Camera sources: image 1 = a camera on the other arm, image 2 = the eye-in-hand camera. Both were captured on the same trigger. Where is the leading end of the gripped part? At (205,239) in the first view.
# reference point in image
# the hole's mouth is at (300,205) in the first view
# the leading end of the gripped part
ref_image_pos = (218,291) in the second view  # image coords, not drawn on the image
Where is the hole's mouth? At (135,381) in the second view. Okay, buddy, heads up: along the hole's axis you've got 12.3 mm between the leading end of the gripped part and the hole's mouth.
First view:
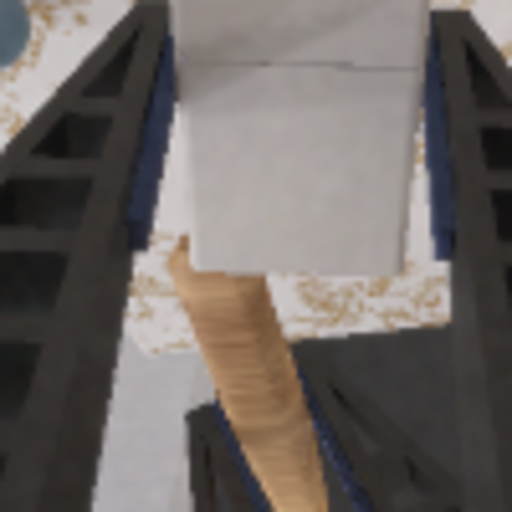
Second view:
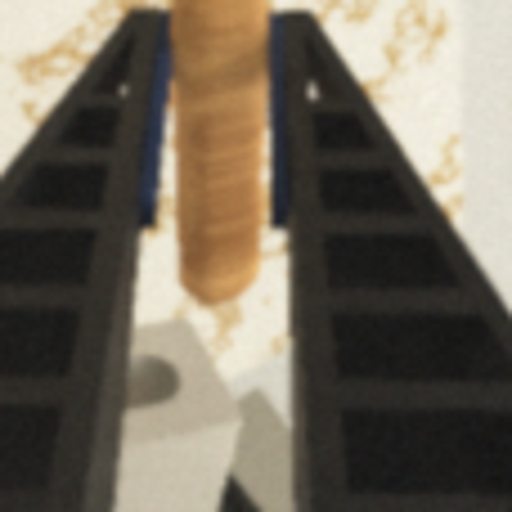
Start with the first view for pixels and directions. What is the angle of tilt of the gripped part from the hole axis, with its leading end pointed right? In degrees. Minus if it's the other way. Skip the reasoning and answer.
-11
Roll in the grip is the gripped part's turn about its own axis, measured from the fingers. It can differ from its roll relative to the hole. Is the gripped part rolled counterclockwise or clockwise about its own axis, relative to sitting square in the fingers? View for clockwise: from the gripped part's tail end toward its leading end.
Counterclockwise
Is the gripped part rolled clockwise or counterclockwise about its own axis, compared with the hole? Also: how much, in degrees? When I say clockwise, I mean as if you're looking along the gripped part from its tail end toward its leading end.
1 degree clockwise
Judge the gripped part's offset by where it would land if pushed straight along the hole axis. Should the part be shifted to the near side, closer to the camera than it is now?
Yes
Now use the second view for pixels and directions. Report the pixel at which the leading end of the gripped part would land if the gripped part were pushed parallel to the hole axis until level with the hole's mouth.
(205,348)
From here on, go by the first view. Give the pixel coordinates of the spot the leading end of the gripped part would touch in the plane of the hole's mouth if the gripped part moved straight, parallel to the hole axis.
(201,180)
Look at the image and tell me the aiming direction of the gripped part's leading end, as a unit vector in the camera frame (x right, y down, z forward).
[-0.16, -0.72, -0.67]
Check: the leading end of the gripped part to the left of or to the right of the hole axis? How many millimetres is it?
13.2 mm left
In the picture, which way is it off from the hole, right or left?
left
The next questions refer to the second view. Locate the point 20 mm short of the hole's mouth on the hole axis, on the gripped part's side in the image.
(155,284)
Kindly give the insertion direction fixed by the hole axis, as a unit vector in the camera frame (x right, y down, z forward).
[-0.20, 0.85, 0.49]
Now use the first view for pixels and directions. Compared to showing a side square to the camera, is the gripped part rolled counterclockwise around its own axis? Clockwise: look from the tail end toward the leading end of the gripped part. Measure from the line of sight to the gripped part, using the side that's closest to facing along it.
Yes
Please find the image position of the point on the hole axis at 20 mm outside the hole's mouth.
(298,296)
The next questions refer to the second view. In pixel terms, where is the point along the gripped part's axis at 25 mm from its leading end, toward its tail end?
(219,169)
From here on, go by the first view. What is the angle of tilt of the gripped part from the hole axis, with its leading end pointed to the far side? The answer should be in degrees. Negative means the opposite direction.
1
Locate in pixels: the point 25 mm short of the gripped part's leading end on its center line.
(242,341)
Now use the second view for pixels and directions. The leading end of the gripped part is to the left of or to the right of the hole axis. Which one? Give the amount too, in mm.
9.7 mm right
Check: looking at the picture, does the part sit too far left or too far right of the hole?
Too far right
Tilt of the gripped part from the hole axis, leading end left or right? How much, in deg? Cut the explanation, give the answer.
9 degrees right
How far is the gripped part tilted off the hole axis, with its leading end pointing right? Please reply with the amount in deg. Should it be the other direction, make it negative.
9
